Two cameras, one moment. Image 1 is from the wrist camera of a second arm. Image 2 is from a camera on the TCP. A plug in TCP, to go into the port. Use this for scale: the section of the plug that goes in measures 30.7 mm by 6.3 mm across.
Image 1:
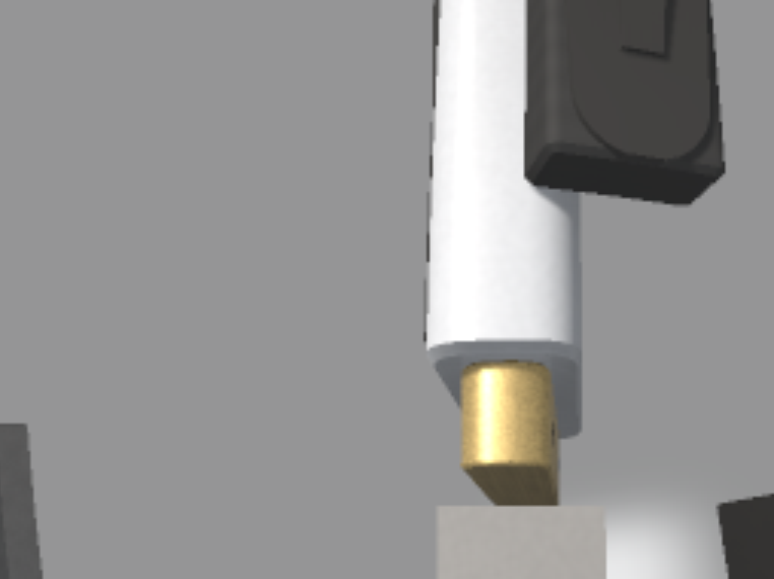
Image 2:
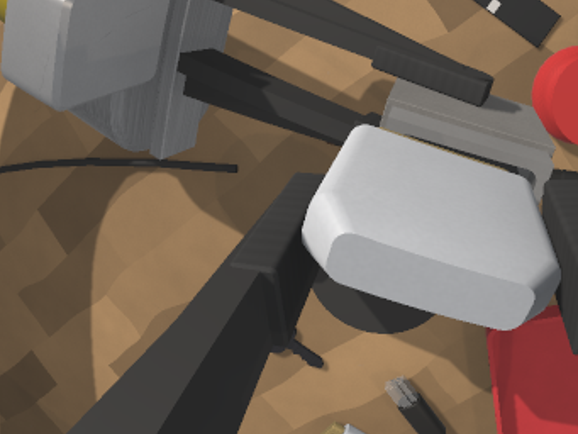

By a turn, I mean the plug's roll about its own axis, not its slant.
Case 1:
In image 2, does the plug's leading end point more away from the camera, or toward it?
away
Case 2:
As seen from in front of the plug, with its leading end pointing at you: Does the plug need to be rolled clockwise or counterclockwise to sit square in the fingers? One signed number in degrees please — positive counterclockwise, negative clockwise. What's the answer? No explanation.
-19
